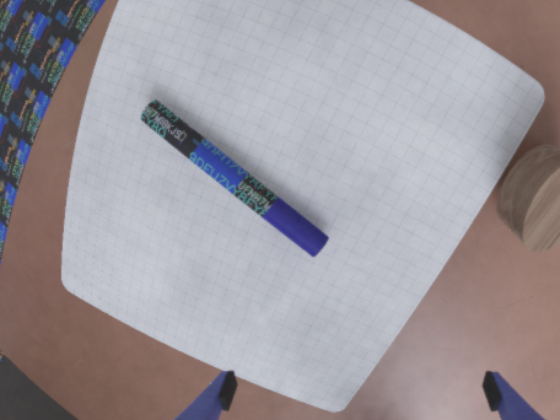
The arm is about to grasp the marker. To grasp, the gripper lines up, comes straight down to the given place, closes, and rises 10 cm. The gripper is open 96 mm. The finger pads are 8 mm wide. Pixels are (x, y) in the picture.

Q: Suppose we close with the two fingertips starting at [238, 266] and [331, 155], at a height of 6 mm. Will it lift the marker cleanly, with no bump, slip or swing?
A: Yes
